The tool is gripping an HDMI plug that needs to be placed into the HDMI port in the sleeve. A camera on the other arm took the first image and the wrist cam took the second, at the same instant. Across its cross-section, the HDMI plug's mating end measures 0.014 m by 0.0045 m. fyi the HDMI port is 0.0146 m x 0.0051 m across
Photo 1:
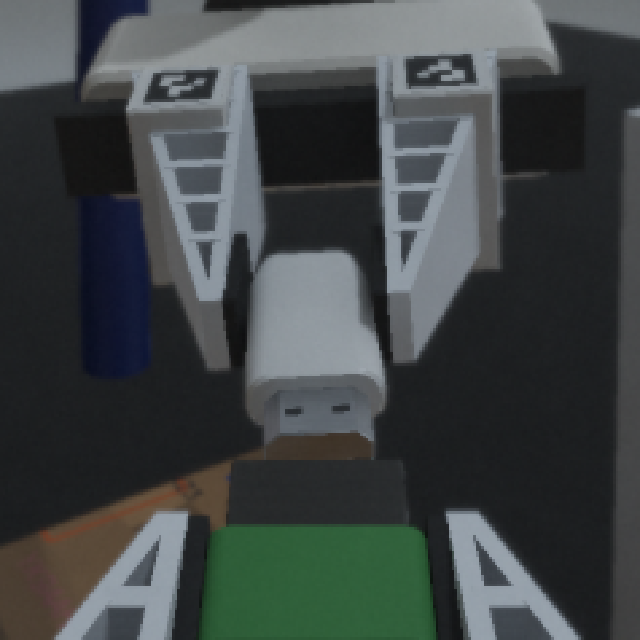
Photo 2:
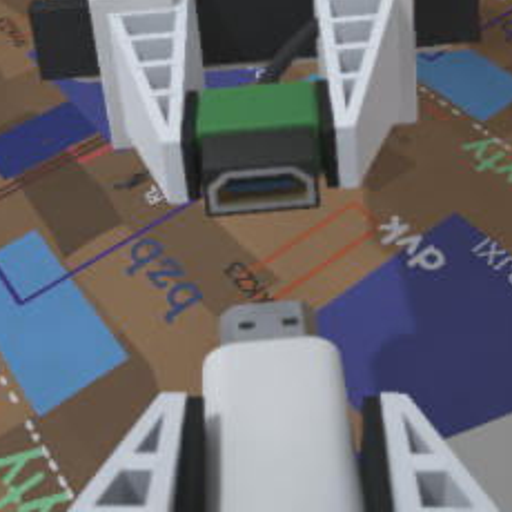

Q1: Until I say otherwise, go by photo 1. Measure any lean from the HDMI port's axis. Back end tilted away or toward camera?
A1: away
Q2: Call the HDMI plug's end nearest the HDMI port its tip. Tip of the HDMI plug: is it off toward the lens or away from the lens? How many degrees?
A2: Toward the lens, 2°
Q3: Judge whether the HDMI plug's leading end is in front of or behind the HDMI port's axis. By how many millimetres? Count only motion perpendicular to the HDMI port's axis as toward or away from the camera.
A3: 9.3 mm behind
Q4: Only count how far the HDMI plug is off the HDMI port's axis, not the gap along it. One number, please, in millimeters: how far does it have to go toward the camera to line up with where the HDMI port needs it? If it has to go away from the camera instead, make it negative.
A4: +9.3 mm
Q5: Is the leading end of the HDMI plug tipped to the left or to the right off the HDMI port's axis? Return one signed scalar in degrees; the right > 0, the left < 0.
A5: 2
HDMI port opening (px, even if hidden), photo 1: (317, 493)
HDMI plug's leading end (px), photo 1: (319, 447)
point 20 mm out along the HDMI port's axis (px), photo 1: (317, 373)
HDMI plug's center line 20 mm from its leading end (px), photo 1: (313, 352)
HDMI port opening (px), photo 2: (261, 189)
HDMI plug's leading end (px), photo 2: (267, 313)
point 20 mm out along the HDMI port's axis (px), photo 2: (263, 273)
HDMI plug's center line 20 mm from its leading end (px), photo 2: (277, 429)
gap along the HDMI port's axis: 17.6 mm
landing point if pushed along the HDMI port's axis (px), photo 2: (264, 237)
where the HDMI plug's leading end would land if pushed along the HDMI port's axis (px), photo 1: (319, 560)
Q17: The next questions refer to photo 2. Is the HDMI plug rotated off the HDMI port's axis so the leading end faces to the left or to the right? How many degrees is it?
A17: 3° left
